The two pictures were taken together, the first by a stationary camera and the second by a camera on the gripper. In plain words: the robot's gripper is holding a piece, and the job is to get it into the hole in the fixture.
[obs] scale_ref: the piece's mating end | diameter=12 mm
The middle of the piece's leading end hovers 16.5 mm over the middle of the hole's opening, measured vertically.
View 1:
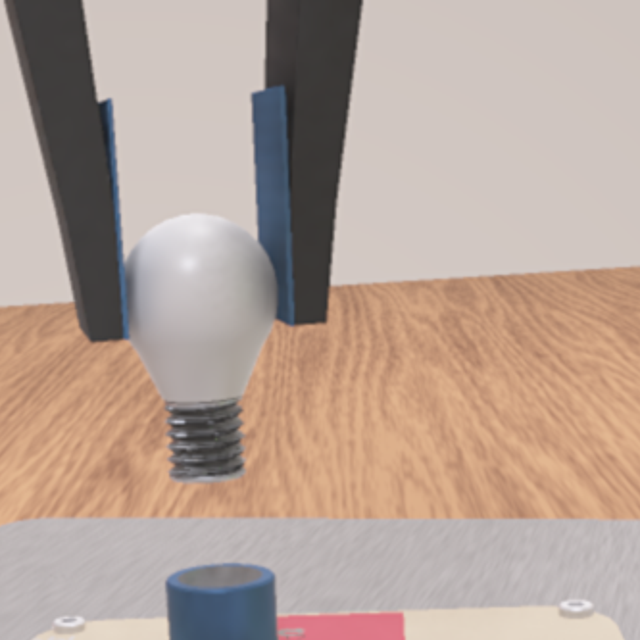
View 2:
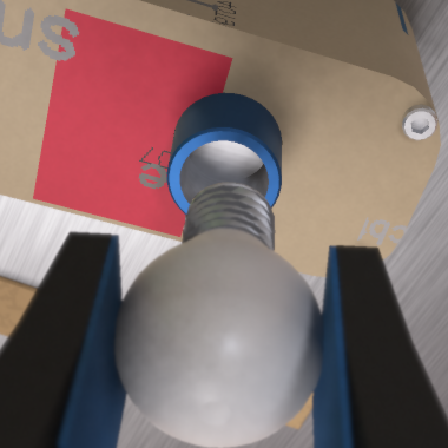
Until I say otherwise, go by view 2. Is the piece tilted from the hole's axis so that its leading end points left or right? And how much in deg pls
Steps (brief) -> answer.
Leading end at (230,219)
30 mm back along its center line: (218,364)
If it were straight, that would be at (218,364)
The difference has a component of 0.0 px right
At about 9.25 px/mm, that's 0.0 / 9.25 = 0.0 mm
Its back end leans asin(0.0 / 30) = 0° that way
Answer: 0°
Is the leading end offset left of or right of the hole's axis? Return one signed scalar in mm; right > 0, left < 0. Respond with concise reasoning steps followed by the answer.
Leading end at (230,219), hole at (224,181)
Gap along the axis ≈ 16.5 mm
Pushed straight in, it lands at (235,159)
Its miss has a component of 9.0 px right
Scale that way ≈ 6.8 px/mm
Offset = 9.0 / 6.8 = 1.3 mm
Answer: 1.3
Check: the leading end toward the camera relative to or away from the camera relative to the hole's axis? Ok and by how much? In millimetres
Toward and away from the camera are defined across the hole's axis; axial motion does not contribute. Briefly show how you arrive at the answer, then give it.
View 2: leading end at (230,219), hole at (224,181)
View 1: leading end at (207,476), hole at (220,576)
Let g be the gap along the axis, d the offset away from view 2's camera, and s the offset to the right in view 2
s ≈ 1.3 mm
In view 2 it looks 4.8 mm out along the axis: 0.49 g + 0.87 d - 0.01 s = 4.8
In view 1 it looks 15.0 mm out along the axis: 0.97 g + 0.24 d - 0.02 s = 15.0
Solving: g = 16.4 mm, d = -3.7 mm
Answer: toward, 3.7 mm
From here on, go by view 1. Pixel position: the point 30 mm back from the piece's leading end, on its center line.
(195,270)
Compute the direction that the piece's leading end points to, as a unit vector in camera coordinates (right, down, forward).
[0.07, 0.95, 0.31]
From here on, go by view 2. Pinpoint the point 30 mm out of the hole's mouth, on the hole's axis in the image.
(212,300)
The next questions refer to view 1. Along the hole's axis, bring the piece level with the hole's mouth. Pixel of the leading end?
(213,582)
